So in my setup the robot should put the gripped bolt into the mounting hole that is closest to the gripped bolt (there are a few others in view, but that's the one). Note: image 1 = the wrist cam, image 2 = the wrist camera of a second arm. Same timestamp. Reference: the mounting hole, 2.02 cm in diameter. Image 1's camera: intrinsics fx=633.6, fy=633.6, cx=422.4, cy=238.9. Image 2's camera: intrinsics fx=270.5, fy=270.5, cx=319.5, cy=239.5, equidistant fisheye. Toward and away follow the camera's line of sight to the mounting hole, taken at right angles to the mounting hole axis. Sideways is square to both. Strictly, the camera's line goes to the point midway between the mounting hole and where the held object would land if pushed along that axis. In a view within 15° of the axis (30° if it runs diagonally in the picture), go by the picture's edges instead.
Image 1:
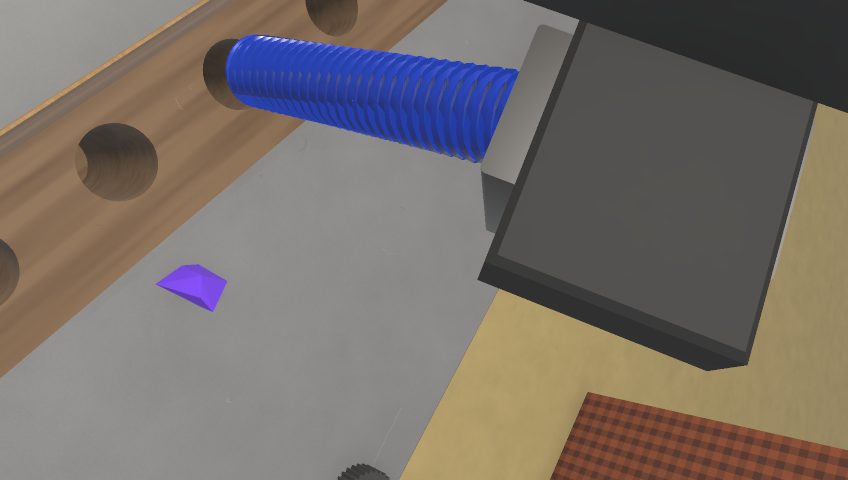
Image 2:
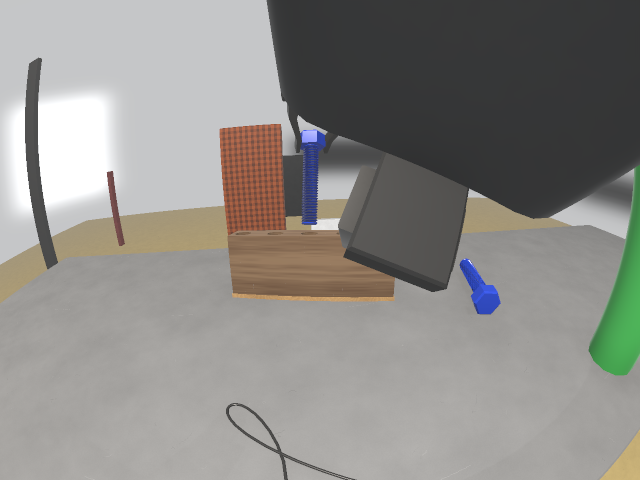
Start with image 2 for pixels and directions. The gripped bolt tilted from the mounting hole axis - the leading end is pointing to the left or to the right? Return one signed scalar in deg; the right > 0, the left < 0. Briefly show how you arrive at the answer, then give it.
Leading end at [309, 224]
50 mm back along its center line: [310, 183]
If it were straight, that would be at [308, 182]
The difference has a component of 1.6 px to the right
At about 0.84 px/mm, that's 1.6 / 0.84 = 1.9 mm
Its back end leans asin(1.9 / 50) = 2° that way, so its leading end points to the left
Answer: -2
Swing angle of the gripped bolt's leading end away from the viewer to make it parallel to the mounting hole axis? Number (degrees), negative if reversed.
15
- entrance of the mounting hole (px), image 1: [236, 74]
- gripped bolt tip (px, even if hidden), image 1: [254, 70]
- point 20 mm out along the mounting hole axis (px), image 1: [270, 66]
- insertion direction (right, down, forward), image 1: [-0.67, -0.08, 0.74]
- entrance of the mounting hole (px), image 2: [309, 233]
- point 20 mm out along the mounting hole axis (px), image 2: [309, 216]
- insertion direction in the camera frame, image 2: [0.01, 0.98, 0.21]
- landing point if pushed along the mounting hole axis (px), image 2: [309, 233]
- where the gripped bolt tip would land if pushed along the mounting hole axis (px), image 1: [236, 74]
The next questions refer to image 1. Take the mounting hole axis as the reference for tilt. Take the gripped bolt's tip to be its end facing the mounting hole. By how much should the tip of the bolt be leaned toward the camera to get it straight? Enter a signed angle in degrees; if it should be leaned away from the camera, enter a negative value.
-5°
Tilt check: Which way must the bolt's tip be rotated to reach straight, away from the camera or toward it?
The tip must be rotated 5° away from the camera.
